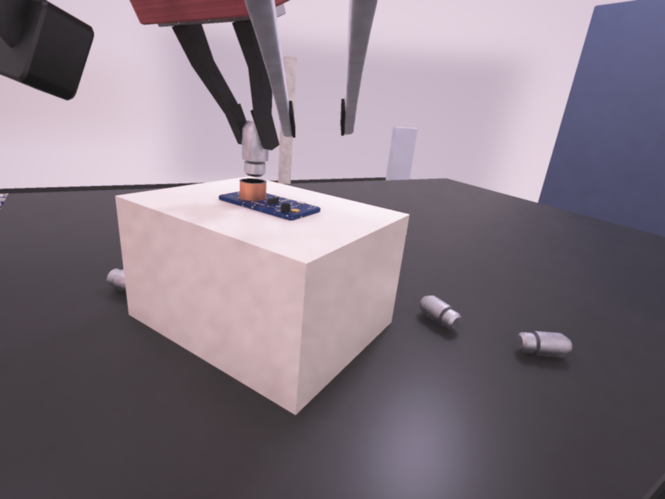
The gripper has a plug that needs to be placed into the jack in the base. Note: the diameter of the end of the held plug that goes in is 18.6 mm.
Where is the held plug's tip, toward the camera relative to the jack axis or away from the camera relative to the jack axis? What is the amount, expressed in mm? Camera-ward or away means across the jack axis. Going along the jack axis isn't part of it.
Hard to tell from this view: somewhere between 5 mm toward and 13 mm away. I'd look again from closer, or from another side.
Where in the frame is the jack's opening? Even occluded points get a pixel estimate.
(253, 180)
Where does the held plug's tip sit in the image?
(254, 175)
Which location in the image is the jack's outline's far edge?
(253, 178)
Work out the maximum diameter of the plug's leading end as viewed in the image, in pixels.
15
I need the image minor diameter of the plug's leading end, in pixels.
3
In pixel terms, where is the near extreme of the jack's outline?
(253, 183)
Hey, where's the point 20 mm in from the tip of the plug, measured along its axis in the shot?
(255, 152)
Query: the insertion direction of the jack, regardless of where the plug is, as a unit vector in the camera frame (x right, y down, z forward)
[-0.09, 0.93, 0.36]
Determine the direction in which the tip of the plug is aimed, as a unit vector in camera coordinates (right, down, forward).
[-0.10, 0.92, 0.37]
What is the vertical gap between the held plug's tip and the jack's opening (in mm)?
4
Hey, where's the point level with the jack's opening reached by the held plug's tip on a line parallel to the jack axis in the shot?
(254, 180)
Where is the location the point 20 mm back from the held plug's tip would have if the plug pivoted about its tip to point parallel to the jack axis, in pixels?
(255, 152)
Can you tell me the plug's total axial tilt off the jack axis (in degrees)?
1
